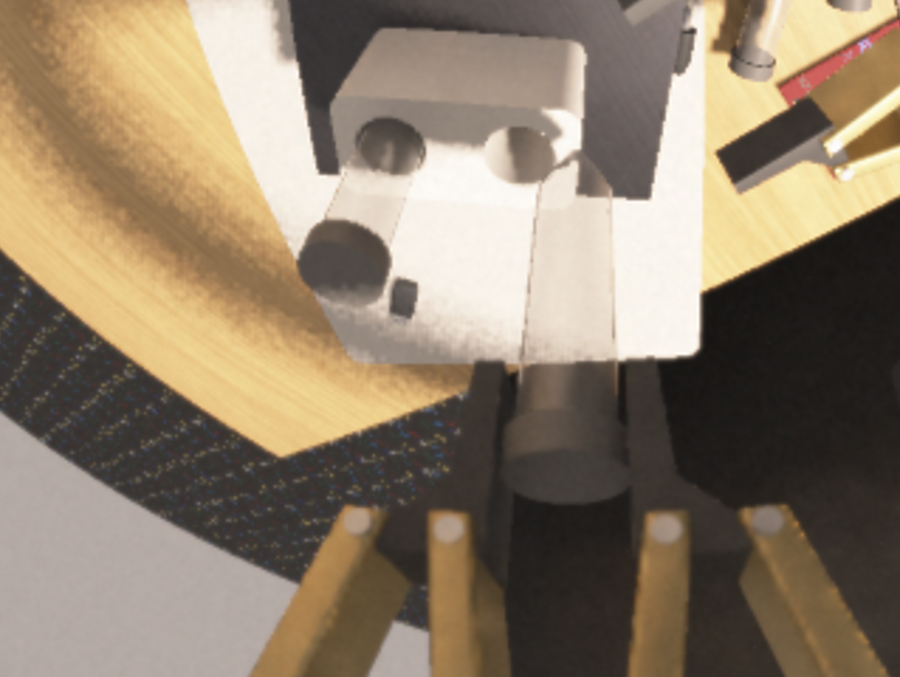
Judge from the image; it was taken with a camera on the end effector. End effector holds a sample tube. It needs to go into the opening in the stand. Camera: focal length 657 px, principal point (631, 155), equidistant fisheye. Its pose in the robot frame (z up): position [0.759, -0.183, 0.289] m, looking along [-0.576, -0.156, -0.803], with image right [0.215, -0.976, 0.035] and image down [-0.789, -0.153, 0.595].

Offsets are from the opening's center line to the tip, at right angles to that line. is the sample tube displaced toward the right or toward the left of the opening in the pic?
toward the right
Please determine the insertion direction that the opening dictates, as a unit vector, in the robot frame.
[0.00, 0.00, -1.00]
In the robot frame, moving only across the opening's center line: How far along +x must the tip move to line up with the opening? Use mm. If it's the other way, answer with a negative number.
-11.7
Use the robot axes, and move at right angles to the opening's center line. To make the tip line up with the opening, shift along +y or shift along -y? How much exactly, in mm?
+y, 15.4 mm
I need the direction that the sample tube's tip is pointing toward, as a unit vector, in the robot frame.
[0.00, 0.01, -1.00]
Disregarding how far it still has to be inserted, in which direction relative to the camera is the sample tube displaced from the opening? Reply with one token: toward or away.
toward
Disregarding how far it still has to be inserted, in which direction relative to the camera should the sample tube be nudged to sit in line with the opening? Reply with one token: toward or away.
away
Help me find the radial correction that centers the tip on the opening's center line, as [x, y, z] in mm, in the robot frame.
[-11.7, 15.4, 0.0]
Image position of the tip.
(576, 156)
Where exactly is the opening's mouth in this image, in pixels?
(518, 158)
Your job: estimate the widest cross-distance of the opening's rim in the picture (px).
73 px
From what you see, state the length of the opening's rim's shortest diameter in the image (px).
58 px
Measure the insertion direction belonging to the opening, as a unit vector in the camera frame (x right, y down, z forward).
[-0.04, -0.60, 0.80]
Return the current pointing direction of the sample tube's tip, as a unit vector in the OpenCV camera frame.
[-0.04, -0.60, 0.80]
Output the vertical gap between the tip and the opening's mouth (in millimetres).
10.2 mm
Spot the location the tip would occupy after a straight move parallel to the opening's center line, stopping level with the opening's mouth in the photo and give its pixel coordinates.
(577, 134)
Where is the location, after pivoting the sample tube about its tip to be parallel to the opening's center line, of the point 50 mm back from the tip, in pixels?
(569, 295)
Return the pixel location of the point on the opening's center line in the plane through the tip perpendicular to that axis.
(515, 180)
